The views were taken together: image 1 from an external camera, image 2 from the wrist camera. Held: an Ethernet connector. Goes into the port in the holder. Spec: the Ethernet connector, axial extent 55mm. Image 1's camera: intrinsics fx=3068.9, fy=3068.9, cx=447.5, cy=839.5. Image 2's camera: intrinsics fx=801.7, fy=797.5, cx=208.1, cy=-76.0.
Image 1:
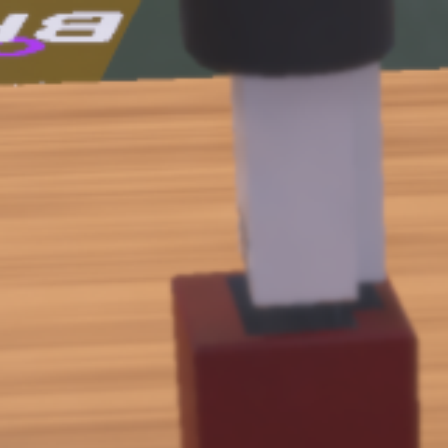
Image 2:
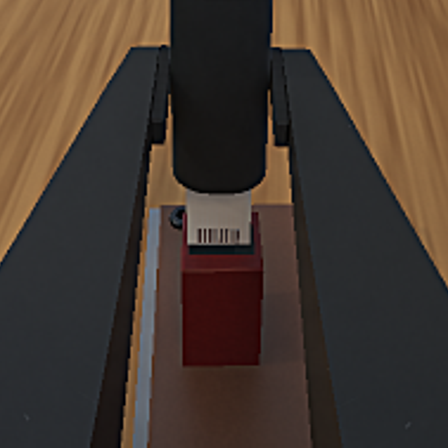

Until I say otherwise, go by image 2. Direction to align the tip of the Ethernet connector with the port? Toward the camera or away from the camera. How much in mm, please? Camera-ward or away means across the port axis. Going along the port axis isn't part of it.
0.5 mm toward

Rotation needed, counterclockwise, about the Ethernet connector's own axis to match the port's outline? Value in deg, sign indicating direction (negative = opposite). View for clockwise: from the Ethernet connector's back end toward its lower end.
2
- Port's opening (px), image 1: (290, 301)
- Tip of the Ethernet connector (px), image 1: (297, 275)
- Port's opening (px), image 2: (221, 239)
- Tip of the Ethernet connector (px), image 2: (218, 231)
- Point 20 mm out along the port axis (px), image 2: (222, 156)
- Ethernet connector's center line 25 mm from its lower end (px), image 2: (219, 125)
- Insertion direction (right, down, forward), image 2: [0.00, 0.91, 0.42]
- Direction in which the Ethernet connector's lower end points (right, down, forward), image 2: [0.00, 0.91, 0.42]
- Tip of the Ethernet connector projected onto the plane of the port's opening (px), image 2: (218, 237)
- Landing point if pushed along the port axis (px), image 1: (298, 298)

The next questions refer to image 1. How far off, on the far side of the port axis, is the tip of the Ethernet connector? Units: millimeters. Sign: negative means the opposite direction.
0.6
